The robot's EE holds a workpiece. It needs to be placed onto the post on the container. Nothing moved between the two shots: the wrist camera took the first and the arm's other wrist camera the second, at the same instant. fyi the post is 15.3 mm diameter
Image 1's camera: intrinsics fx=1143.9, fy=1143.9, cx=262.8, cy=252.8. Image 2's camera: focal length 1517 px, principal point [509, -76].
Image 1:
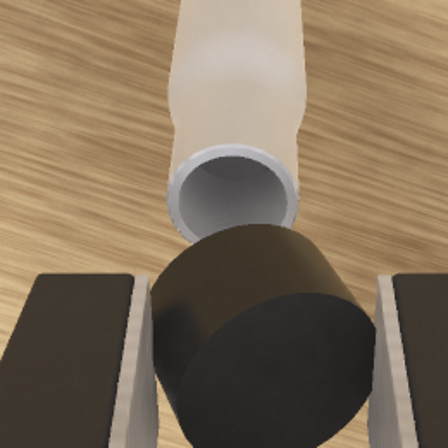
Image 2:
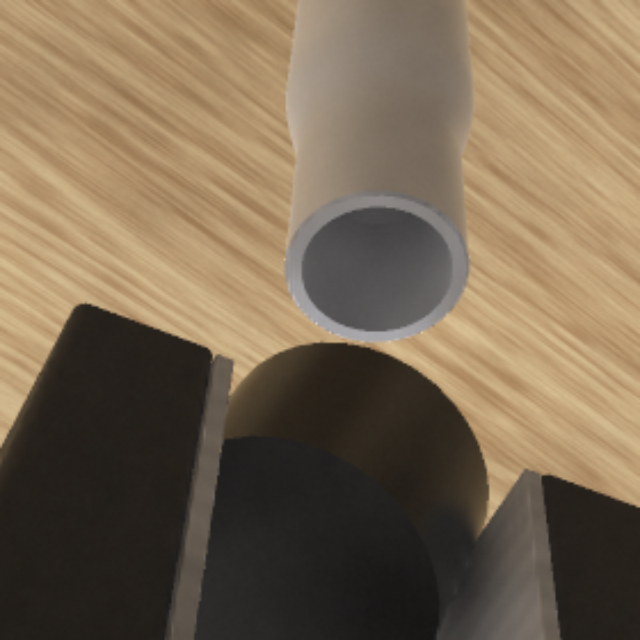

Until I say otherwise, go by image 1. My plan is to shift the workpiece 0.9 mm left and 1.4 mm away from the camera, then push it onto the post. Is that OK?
No. Tilt the workpiece's rear end 20.6° left, pivoting on its leading end. Then make that move, and slide it straight on.

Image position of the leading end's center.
[237, 308]

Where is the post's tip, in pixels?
[232, 203]

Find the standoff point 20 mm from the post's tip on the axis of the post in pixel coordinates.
[228, 309]

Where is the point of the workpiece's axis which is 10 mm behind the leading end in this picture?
[274, 370]

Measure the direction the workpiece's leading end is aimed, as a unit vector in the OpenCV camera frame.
[-0.35, -0.53, 0.77]

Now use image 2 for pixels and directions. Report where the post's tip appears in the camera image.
[377, 270]

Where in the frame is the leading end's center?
[352, 469]

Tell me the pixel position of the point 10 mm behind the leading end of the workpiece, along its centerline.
[299, 559]

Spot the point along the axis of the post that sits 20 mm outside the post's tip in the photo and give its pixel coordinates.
[374, 443]

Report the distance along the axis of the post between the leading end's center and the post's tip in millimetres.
21.6 mm

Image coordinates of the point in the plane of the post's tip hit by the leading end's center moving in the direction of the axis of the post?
[359, 278]

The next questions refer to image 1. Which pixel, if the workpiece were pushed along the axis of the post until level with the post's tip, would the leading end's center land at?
[241, 193]

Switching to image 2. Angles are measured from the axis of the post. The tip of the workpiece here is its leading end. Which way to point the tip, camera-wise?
Toward the camera.
